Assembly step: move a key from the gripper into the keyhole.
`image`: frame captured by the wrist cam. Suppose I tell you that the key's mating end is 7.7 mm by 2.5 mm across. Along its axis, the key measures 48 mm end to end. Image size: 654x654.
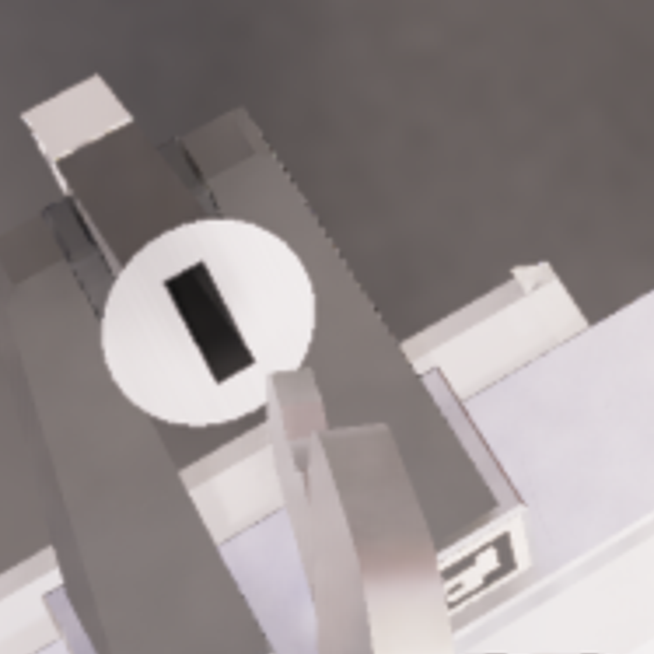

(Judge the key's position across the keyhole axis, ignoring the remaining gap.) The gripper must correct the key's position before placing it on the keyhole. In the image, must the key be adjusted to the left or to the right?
To the left
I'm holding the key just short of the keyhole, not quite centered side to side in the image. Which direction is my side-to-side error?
Rightward.
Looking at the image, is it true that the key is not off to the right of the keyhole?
No
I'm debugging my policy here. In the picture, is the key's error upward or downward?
Downward
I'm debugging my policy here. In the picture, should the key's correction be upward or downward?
Upward
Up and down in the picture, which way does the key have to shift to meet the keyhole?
Up
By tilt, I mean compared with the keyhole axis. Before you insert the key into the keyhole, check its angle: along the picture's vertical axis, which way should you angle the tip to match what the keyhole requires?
Down
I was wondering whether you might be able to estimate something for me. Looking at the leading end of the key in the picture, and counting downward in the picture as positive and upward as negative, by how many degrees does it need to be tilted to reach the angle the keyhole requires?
+3°
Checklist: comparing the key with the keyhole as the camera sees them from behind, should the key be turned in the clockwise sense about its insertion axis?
No
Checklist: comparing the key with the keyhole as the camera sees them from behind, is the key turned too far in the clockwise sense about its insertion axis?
Yes
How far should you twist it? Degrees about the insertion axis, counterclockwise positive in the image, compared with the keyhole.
+22
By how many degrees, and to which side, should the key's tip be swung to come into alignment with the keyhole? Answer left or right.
8 degrees, left
